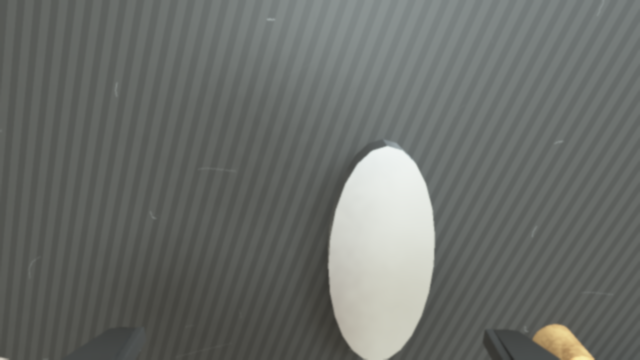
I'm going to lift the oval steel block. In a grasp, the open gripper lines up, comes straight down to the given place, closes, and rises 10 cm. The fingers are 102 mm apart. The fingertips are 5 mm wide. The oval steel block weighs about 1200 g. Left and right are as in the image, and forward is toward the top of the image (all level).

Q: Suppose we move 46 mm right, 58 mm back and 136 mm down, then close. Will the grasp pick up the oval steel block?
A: Yes.

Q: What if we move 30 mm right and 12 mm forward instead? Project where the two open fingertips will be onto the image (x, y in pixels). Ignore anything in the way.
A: [241, 298] and [589, 300]

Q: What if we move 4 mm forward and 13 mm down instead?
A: [160, 296] and [468, 298]

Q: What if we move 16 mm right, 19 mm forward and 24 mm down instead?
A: [214, 239] and [509, 242]
